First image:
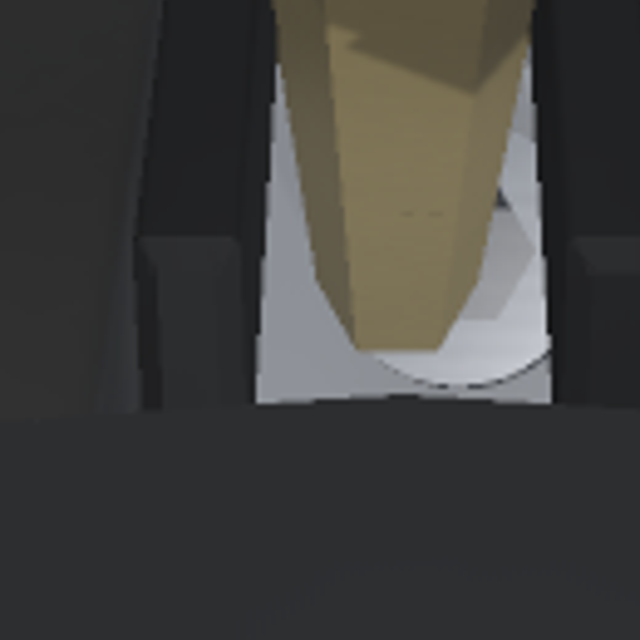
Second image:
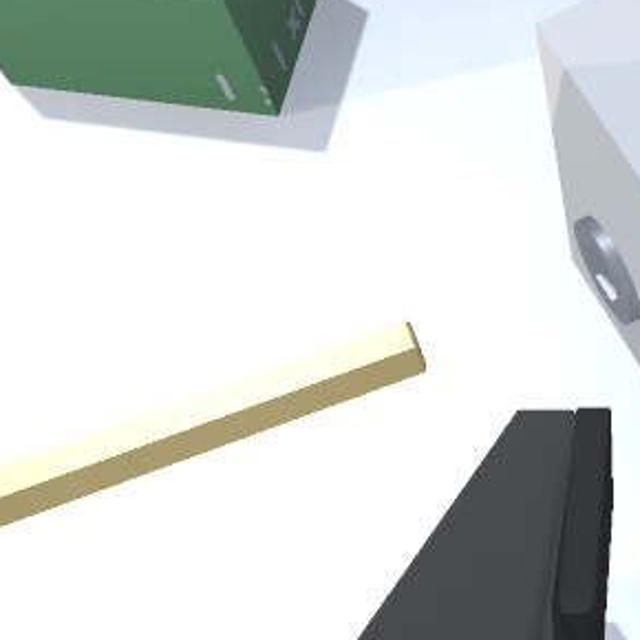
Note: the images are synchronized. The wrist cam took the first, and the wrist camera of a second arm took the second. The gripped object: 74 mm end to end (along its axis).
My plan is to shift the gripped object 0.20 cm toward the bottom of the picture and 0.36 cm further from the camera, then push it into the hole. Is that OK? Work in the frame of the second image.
No. Tilt the gripped object's rear end 7 deg toward the bottom of the picture and 4 deg nearer to the camera, pivoting on its tip. Then make that move, and push it straight in.
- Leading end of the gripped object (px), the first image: (397, 281)
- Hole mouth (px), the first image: (458, 251)
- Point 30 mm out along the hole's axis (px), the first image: (367, 148)
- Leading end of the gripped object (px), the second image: (418, 345)
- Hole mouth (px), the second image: (601, 273)
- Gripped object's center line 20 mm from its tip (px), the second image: (233, 412)
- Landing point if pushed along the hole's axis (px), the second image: (599, 254)
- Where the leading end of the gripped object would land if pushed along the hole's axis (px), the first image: (459, 337)
